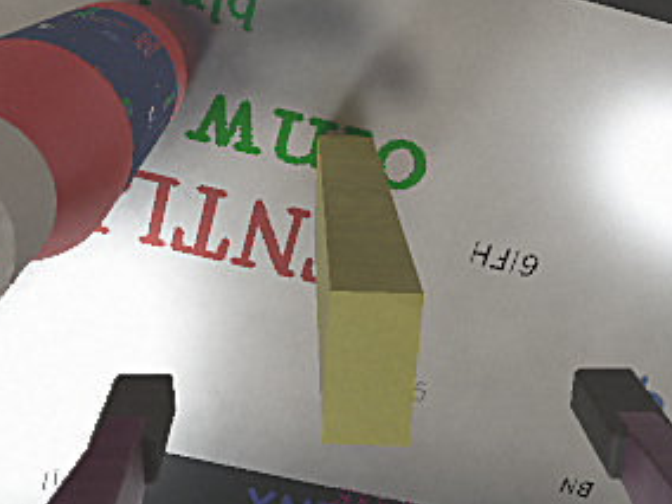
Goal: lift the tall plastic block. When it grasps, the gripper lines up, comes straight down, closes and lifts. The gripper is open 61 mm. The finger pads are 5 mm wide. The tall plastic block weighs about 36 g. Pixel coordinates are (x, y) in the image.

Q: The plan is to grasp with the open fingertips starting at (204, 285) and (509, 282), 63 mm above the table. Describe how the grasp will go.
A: It's held firmly, and lifts cleanly.
